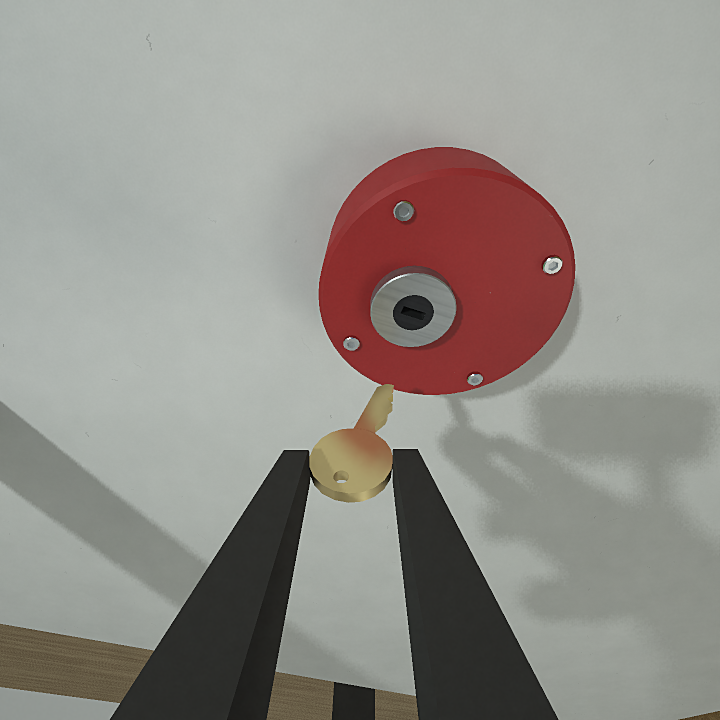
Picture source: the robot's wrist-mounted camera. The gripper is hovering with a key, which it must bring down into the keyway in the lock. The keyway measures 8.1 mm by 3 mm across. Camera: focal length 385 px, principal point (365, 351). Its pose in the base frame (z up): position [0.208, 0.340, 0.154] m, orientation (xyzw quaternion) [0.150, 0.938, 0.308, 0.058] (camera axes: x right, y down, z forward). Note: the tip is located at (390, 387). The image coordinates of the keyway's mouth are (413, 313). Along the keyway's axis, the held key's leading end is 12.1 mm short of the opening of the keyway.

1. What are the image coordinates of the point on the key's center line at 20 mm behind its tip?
(370, 425)

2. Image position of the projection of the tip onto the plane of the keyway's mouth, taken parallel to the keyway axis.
(389, 365)

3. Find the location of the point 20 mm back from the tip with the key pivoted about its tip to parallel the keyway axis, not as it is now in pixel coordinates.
(392, 431)

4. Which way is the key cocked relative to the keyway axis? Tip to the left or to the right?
Right

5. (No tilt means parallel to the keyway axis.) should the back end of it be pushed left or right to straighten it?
right

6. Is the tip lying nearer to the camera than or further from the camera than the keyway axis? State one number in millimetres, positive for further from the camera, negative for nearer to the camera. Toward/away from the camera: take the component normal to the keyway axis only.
21

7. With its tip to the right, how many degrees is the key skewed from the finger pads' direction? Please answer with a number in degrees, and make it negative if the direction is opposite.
21

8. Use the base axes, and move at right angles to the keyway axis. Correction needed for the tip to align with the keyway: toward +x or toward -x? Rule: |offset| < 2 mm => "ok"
-x

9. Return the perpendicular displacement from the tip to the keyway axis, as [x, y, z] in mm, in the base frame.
[-14.1, -19.2, 0.0]

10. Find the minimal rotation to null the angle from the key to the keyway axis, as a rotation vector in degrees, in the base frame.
[-10, -17, 0]

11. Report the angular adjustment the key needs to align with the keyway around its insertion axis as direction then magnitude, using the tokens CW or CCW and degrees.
CW 19

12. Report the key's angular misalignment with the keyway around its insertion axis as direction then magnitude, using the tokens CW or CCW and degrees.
CCW 19

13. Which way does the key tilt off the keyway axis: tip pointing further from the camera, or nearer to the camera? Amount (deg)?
7 deg further

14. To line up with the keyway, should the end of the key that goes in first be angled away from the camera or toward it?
toward

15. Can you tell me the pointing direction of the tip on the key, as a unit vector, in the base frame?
[-0.30, 0.17, -0.94]

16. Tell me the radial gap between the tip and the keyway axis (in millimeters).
24
